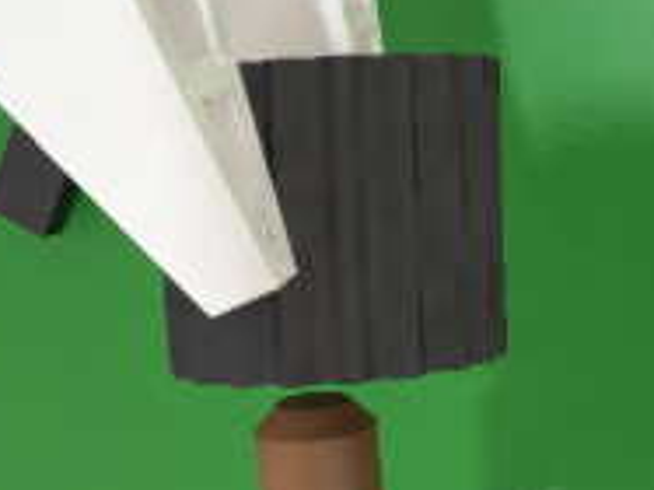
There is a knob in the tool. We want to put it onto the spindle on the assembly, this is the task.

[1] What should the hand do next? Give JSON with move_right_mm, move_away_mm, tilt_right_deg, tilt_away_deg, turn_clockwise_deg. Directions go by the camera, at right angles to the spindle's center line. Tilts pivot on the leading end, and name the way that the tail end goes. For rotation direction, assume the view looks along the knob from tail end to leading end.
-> {"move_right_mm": -2.0, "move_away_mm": 2.7, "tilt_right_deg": -1, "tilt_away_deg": -5, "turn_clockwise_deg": 0}

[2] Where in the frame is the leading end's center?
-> (338, 359)

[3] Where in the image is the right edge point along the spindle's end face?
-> (350, 397)

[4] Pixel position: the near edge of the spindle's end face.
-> (313, 409)

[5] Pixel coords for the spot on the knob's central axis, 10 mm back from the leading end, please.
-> (331, 211)

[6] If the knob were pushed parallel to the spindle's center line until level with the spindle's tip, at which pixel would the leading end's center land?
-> (342, 407)

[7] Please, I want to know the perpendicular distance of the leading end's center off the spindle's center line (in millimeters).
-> 3 mm
